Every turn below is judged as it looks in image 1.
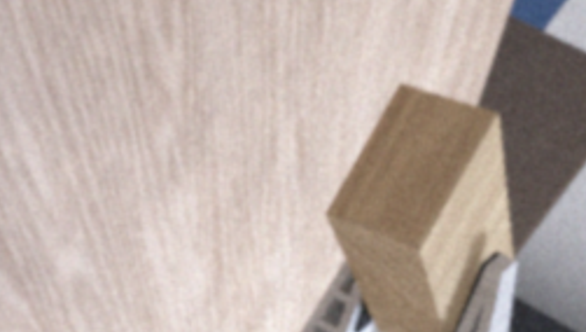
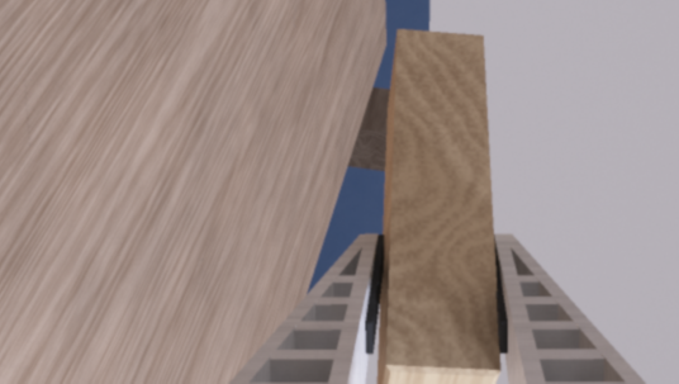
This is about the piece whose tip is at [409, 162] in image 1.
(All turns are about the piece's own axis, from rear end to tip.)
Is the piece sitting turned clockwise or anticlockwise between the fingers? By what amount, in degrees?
7 degrees anticlockwise
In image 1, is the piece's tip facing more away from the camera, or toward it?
toward
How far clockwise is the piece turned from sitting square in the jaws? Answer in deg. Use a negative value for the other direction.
-7
